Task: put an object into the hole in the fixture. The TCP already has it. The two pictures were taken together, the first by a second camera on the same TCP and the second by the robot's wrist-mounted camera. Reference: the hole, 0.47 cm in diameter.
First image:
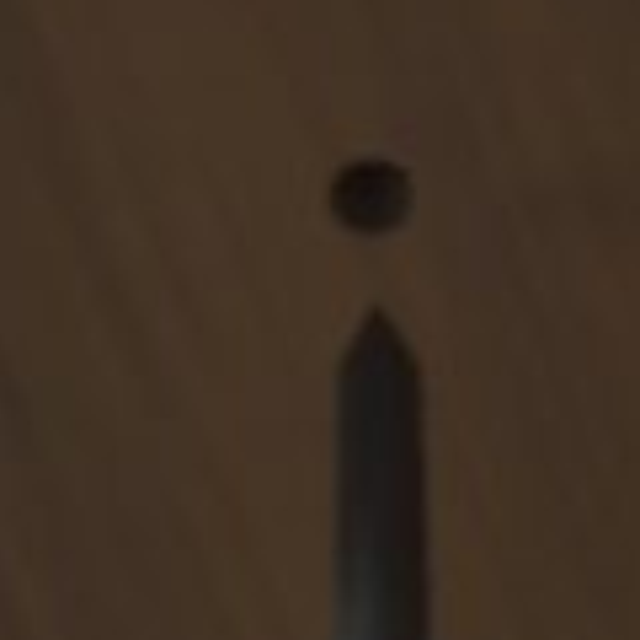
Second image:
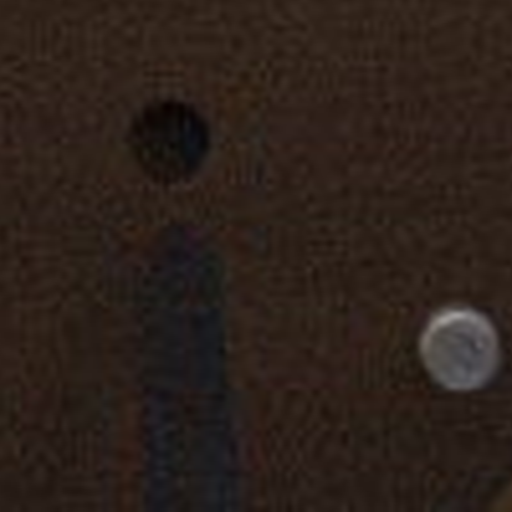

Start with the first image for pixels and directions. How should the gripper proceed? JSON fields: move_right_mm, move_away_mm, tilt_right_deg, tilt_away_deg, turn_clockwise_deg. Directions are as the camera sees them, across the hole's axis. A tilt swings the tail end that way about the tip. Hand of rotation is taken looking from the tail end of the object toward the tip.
{"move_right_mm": 0.0, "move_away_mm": 0.1, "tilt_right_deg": 0, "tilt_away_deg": 0, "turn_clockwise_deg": 0}
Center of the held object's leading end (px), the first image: [376, 309]
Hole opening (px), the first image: [374, 198]
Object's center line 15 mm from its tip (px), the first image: [379, 483]
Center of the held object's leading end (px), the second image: [175, 224]
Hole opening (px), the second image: [170, 143]
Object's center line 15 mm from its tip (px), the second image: [181, 352]
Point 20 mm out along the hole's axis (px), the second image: [176, 294]
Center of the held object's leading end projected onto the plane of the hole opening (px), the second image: [171, 144]
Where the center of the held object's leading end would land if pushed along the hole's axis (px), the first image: [374, 197]
